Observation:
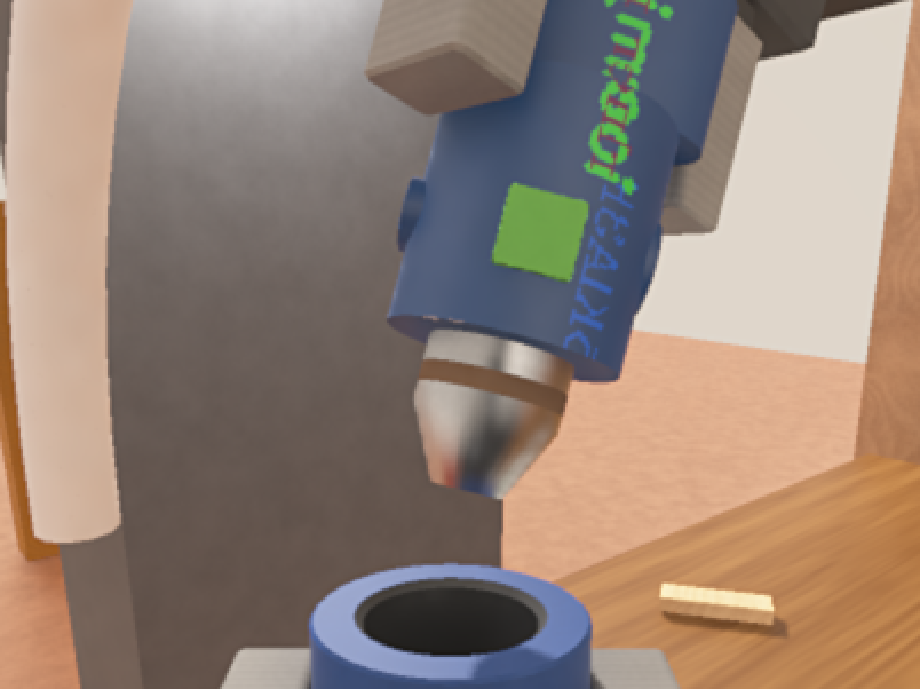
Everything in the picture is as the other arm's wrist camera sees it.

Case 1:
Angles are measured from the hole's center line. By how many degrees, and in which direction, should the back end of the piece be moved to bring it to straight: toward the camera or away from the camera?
14°, toward the camera

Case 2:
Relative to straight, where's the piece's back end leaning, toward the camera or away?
It's leaning away from the camera.

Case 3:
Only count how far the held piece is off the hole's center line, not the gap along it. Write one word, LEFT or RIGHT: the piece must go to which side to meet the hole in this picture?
LEFT

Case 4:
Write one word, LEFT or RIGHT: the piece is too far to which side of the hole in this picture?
RIGHT

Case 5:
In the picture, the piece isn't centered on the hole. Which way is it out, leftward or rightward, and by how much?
Rightward, 1.8 mm

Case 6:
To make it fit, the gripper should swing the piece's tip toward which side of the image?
Right

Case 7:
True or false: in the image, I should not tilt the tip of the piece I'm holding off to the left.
True

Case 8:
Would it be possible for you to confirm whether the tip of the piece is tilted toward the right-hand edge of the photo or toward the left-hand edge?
It is tilted toward the left-hand edge.

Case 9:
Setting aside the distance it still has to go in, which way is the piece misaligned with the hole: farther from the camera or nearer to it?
Farther

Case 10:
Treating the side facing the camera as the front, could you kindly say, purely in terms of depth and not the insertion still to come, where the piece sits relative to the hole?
Behind it
